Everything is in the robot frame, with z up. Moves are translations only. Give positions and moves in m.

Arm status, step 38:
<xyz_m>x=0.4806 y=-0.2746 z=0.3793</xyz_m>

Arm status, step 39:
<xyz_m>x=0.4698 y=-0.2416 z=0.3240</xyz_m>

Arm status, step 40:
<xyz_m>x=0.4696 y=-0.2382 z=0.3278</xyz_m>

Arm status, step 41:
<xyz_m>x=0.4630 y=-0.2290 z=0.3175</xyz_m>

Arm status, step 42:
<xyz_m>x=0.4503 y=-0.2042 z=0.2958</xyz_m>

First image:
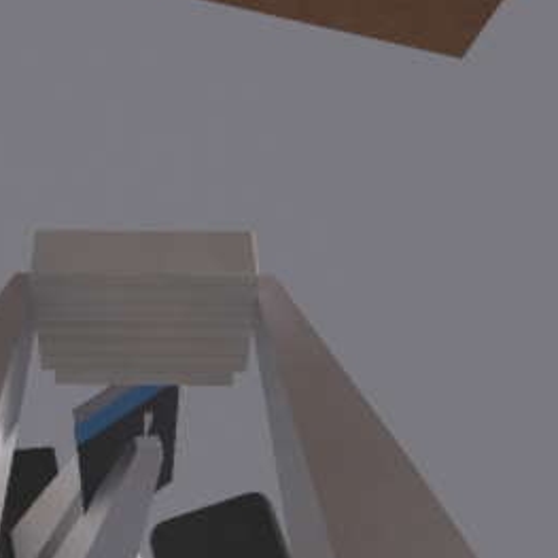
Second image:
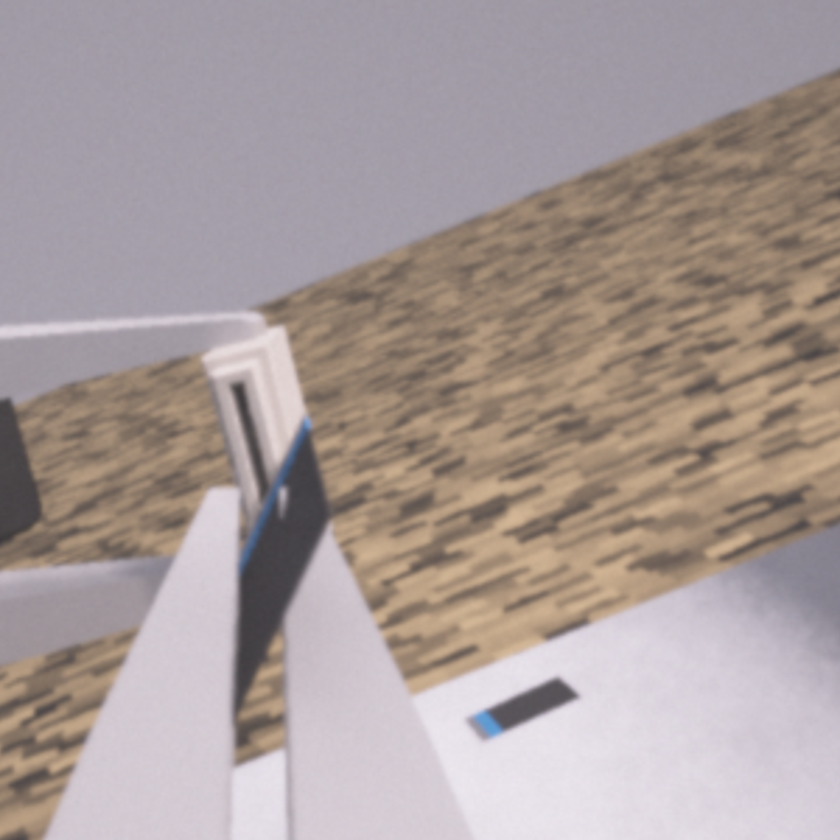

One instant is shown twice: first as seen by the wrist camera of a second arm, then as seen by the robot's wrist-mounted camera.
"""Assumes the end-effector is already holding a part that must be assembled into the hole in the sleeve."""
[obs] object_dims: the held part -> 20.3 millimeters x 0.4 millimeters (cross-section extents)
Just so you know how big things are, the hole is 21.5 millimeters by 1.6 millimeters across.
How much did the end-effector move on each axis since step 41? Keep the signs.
x=-0.0127 y=0.0248 z=-0.0217
